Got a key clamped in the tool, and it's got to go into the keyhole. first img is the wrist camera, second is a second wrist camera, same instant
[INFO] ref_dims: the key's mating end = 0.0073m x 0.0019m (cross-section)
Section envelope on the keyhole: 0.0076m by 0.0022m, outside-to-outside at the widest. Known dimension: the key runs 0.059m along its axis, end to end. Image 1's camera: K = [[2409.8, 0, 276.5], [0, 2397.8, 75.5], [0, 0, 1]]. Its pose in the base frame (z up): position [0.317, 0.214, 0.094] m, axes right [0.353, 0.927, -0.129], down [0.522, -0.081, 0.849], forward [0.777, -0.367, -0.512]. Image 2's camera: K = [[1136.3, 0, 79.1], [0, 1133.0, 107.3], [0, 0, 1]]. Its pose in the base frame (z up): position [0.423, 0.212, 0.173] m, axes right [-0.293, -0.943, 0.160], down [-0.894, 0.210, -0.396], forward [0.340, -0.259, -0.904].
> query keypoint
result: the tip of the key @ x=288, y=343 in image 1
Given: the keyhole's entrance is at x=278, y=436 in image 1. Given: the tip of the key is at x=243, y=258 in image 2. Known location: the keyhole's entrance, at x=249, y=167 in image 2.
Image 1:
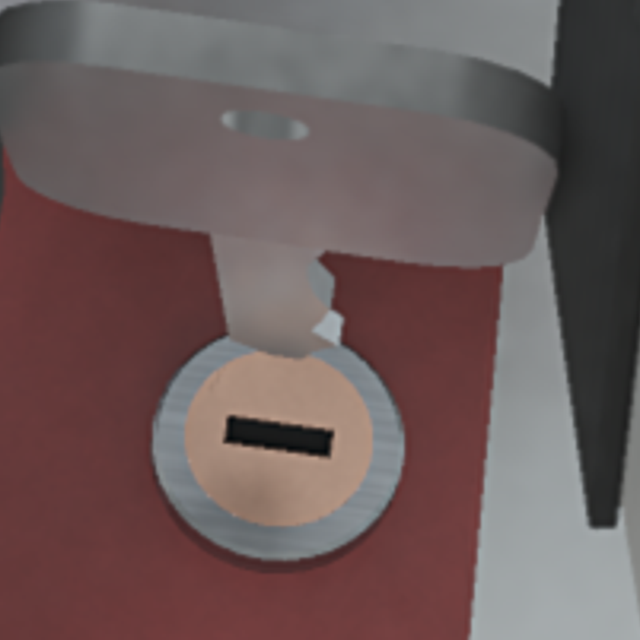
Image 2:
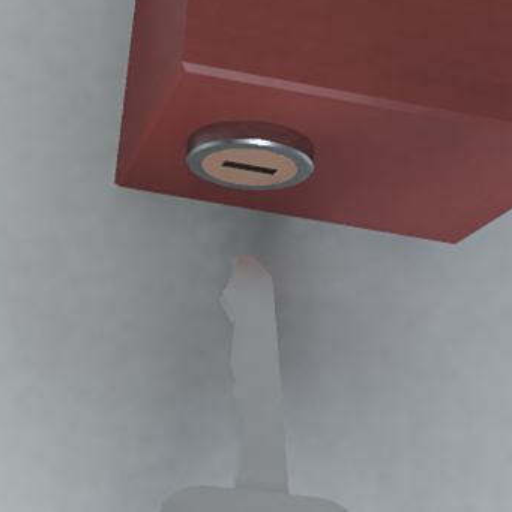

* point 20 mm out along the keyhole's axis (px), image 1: x=297, y=317
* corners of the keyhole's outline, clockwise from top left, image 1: x=227, y=414, x=334, y=430, x=330, y=459, x=223, y=443
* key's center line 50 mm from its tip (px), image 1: x=272, y=119
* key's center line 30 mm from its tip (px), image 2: x=256, y=475
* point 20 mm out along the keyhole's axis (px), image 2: x=240, y=305
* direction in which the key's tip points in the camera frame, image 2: [0.03, -0.80, 0.60]
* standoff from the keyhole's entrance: 12.9 mm
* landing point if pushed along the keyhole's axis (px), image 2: x=248, y=171
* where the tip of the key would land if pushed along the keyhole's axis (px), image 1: x=277, y=419
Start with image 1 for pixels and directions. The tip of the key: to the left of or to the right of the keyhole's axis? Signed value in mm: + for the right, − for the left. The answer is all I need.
-0.3
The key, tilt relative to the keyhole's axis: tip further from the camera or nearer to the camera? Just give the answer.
further
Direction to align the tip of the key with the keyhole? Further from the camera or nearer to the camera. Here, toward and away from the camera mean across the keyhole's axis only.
nearer
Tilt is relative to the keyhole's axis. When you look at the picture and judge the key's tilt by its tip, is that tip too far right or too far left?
The tip is too far right.
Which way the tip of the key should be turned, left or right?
It should be turned to the left.
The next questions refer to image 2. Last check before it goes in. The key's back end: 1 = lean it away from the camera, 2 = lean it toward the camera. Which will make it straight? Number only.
1
